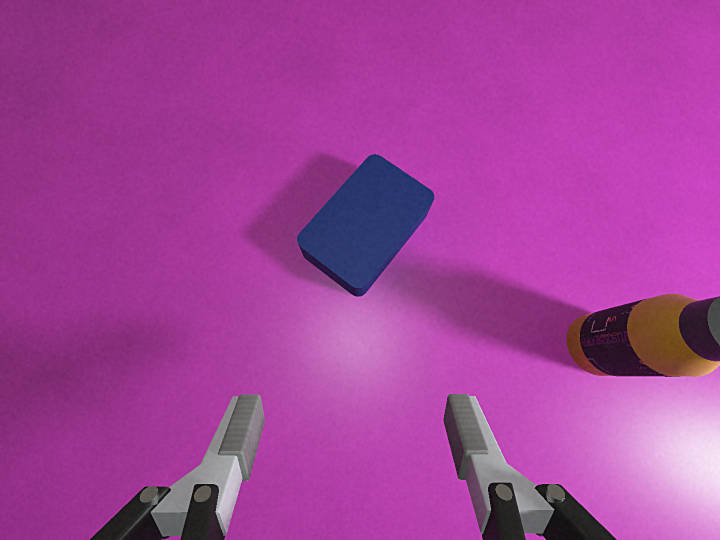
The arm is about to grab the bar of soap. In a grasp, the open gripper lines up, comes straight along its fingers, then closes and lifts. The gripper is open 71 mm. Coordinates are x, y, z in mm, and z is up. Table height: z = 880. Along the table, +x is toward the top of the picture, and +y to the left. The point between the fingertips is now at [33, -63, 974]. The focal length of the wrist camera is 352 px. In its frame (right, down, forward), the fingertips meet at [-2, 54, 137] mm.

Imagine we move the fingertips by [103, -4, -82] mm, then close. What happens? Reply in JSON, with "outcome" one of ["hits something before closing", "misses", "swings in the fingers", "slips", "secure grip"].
{"outcome": "hits something before closing"}

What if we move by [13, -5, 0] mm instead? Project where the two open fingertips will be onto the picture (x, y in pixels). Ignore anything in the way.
[278, 374] and [455, 373]

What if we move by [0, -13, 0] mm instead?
[296, 407] and [477, 407]
